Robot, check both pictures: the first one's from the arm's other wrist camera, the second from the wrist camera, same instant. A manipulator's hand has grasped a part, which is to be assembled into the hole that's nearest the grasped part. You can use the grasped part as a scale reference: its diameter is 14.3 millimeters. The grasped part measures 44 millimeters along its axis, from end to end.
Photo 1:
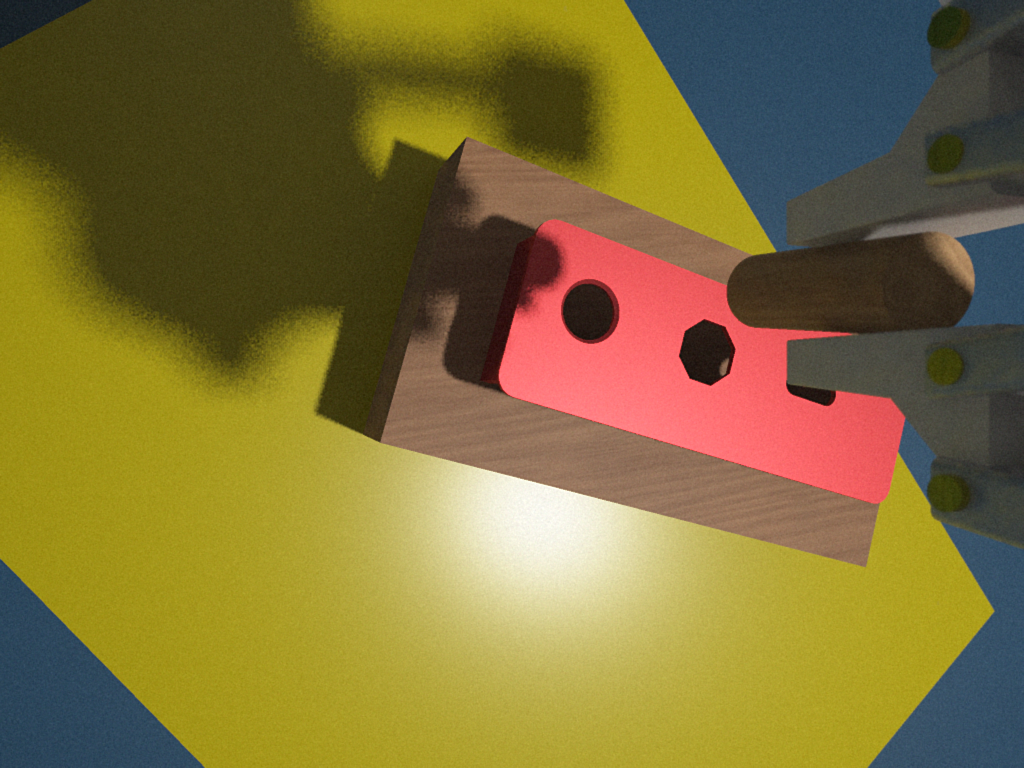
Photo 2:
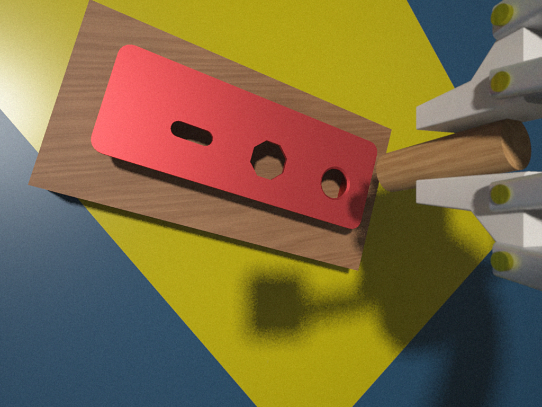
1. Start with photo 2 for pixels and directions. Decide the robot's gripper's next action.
Swing the part's back end 5.0 degrees down in the image and 9.3 degrees towards the camera, pivoting on its tip. Move the part 2.1 mm down in the image and 9.5 mm away from the camera. Then push it straight in.
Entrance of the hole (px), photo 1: x=590, y=311
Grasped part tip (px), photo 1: x=760, y=291
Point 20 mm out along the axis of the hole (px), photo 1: x=627, y=303
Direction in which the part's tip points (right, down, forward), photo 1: [-0.19, -0.11, 0.98]
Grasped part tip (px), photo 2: x=390, y=172
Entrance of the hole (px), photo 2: x=335, y=183
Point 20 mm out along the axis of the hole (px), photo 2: x=357, y=181
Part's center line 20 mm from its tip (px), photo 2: x=438, y=161
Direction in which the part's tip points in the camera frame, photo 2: [-0.49, 0.11, 0.86]
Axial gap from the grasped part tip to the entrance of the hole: 55.3 mm
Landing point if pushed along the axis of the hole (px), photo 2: x=318, y=180
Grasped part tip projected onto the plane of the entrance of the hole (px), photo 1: x=623, y=316
